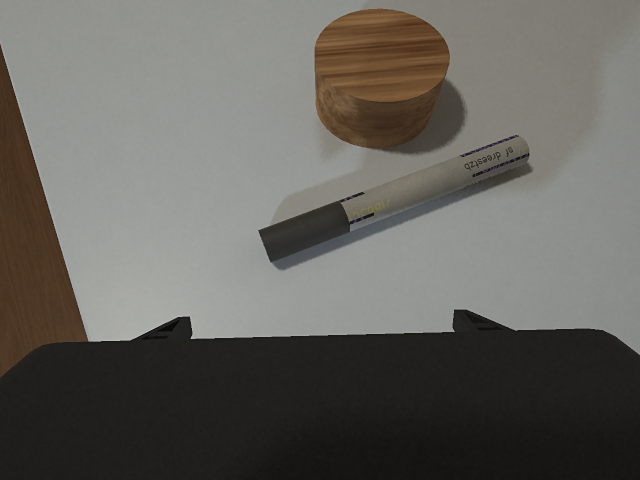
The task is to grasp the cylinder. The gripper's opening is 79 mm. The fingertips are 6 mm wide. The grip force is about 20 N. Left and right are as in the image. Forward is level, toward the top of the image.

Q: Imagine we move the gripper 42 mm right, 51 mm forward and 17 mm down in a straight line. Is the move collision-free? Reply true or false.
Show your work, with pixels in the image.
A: Path of the gripper's tip: [322, 321] to [428, 203]
Height above the table: 54 mm to 37 mm
Nothing is in the way.
Answer: true
